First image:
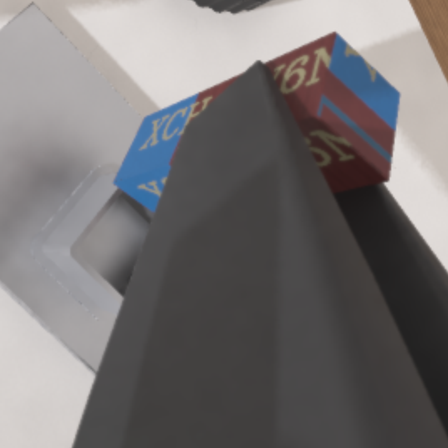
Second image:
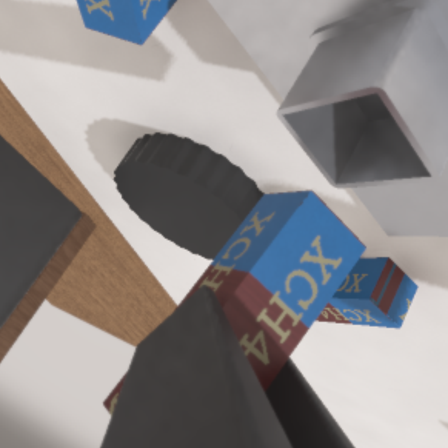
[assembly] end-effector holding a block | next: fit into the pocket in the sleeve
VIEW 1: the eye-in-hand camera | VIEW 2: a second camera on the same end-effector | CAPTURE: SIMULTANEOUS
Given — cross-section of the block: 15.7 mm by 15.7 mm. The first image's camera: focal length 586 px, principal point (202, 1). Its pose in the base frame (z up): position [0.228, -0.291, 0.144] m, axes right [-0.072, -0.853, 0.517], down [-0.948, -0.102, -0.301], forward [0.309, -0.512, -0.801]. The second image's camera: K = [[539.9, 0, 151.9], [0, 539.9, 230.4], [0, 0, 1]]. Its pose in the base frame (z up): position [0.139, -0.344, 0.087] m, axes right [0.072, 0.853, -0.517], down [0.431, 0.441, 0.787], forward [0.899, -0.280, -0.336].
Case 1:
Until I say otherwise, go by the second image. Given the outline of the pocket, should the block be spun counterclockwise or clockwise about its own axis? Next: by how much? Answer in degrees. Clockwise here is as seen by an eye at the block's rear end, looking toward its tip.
11° clockwise
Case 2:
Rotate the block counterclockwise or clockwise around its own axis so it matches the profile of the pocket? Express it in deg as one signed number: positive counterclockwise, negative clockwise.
-11
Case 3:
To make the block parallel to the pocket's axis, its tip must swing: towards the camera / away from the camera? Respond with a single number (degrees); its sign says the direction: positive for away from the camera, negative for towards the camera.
+7
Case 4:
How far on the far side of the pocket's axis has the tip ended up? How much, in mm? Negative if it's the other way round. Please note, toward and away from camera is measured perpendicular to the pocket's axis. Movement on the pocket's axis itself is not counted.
+14
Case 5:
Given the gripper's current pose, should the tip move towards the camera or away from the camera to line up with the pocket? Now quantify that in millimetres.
14 mm towards
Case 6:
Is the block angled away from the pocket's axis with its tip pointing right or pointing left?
Right
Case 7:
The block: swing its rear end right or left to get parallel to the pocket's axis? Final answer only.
Right
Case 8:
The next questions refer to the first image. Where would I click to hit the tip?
(157, 170)
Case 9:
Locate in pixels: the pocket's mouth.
(138, 242)
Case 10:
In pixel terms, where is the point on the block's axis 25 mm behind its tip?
(239, 143)
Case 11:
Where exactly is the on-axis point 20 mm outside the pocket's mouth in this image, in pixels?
(186, 246)
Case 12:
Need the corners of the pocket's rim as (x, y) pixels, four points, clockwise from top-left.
(135, 174), (194, 235), (141, 315), (75, 250)
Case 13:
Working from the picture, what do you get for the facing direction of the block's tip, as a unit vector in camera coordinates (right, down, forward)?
[-0.62, 0.38, 0.68]
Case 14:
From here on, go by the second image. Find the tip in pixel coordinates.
(313, 218)
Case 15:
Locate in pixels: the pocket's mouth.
(353, 144)
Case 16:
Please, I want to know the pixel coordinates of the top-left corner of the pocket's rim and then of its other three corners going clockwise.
(282, 115), (377, 92), (431, 176), (336, 184)
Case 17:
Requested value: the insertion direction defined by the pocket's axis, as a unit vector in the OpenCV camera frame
[0.52, -0.79, 0.34]
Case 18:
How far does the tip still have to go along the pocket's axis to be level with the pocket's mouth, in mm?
9 mm
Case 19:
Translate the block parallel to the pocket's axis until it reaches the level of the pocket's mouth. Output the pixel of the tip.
(332, 183)
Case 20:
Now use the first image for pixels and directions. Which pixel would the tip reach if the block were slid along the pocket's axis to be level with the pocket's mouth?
(138, 173)
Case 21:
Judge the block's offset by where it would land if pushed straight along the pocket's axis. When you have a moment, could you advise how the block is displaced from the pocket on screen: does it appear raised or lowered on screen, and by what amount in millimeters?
Raised, 14 mm
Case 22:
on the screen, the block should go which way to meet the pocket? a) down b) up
a
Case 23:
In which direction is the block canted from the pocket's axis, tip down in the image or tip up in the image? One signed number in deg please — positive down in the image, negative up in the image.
+6
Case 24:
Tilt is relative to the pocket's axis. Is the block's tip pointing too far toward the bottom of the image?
Yes
